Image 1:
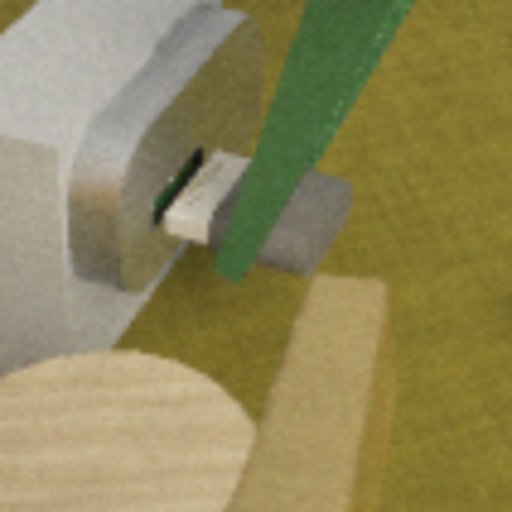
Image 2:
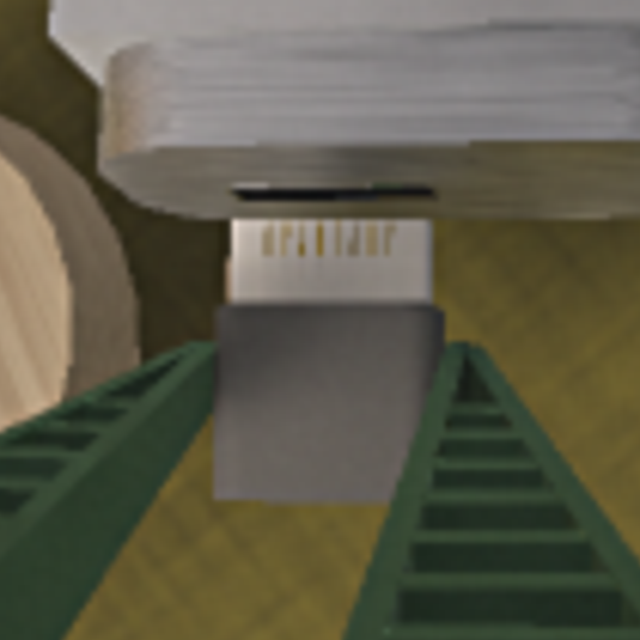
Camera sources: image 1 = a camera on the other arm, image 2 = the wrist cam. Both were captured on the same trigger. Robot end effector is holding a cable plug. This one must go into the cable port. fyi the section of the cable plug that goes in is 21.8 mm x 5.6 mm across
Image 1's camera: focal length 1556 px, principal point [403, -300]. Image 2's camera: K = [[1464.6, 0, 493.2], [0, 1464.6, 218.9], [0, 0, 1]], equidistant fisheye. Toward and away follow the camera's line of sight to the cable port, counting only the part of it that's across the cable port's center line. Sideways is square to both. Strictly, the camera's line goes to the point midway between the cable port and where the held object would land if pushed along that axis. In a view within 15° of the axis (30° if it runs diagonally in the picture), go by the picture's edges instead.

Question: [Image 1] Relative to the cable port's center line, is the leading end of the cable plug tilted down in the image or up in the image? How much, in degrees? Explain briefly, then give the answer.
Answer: Leading end at [191, 190]
30 mm back along its center line: [328, 227]
If it were straight, that would be at [329, 226]
The difference has a component of 1.4 px down in the image
At about 5.33 px/mm, that's 1.4 / 5.33 = 0.3 mm
Its tail end leans asin(0.3 / 30) = 1° that way, so its leading end points up in the image
=> Up, 1°
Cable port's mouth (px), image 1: [177, 186]
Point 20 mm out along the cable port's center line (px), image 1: [267, 210]
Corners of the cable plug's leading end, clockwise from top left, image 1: [215, 148], [215, 170], [166, 235], [165, 211]
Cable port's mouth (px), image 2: [334, 193]
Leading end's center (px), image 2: [333, 223]
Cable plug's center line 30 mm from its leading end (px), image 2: [327, 500]
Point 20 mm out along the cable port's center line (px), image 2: [330, 376]
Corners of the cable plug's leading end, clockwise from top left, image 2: [230, 218], [430, 217], [434, 227], [241, 227]
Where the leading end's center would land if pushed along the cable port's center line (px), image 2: [333, 193]
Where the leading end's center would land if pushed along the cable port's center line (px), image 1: [177, 186]
